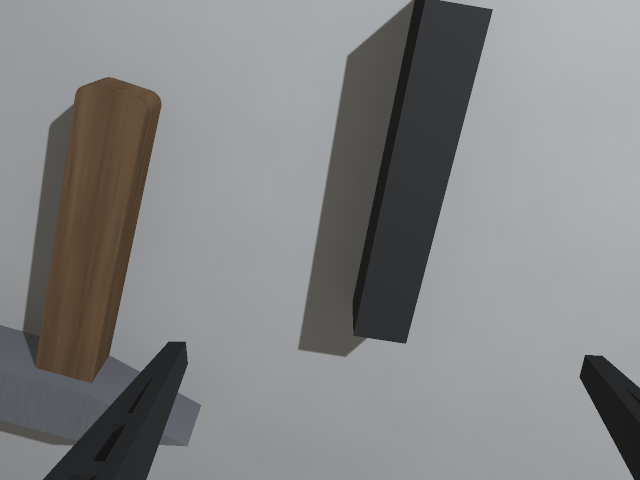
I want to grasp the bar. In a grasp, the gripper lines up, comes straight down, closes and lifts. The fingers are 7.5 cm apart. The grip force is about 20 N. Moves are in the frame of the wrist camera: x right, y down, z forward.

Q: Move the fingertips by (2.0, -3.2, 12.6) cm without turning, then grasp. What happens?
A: The fingers miss it, and close on air.

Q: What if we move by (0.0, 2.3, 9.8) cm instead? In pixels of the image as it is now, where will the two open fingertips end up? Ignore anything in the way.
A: (250, 362) and (456, 369)

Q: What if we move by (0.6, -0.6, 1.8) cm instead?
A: (232, 308) and (571, 319)
